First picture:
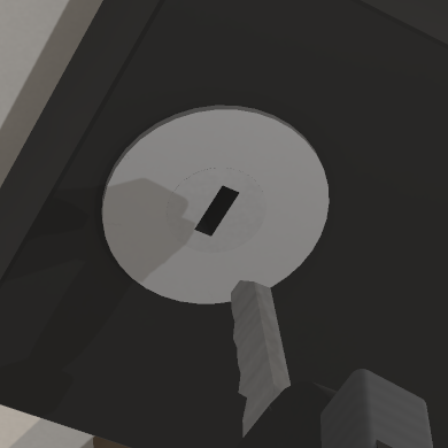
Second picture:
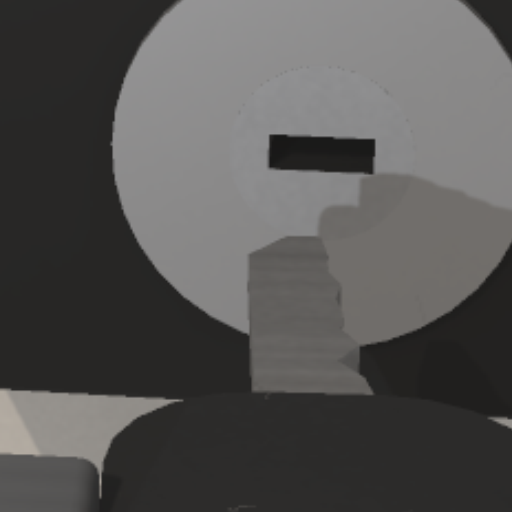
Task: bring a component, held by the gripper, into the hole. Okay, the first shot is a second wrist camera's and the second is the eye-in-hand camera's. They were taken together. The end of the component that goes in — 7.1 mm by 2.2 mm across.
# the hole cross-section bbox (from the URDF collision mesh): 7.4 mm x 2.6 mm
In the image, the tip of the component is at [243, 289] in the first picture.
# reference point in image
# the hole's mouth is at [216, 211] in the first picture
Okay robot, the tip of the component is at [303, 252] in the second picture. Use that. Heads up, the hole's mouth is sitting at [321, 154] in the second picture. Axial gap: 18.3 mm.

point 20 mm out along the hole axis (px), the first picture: [240, 302]
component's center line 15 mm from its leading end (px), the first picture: [259, 378]
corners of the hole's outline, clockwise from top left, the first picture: [222, 185], [239, 192], [211, 236], [194, 229]
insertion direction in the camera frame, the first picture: [-0.12, -0.50, 0.86]
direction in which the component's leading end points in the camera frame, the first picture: [-0.08, -0.55, 0.83]
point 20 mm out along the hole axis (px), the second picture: [312, 269]
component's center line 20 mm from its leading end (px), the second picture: [317, 400]
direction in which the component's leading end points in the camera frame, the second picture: [0.02, -0.24, 0.97]
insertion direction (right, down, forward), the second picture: [0.09, -0.24, 0.97]
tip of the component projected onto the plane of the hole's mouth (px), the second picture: [312, 149]
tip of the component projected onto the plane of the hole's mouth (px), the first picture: [221, 207]
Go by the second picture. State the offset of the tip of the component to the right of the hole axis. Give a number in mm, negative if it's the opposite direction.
-0.7
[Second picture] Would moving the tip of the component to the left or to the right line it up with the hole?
right
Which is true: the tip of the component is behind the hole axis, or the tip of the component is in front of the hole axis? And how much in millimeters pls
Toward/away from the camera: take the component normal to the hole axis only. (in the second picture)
0.3 mm in front
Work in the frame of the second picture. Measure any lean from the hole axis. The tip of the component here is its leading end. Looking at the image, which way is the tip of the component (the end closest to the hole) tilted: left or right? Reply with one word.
left
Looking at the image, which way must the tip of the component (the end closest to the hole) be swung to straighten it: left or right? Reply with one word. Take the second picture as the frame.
right
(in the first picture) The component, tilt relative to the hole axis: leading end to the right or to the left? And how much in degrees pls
3 degrees right
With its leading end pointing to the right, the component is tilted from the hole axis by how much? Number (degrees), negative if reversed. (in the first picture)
3
